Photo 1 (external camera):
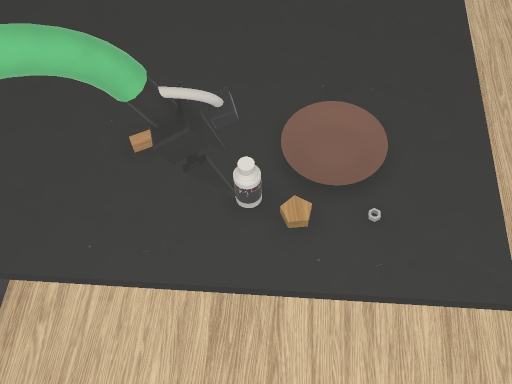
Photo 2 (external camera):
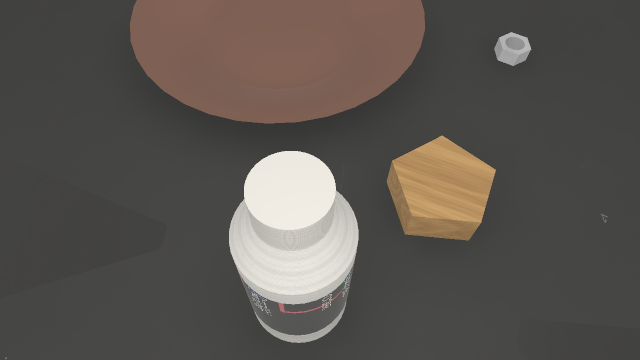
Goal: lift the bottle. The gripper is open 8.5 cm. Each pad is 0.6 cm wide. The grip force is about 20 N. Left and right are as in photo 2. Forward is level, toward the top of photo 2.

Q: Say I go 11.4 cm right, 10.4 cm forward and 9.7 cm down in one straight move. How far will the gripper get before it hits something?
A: About 3.0 cm
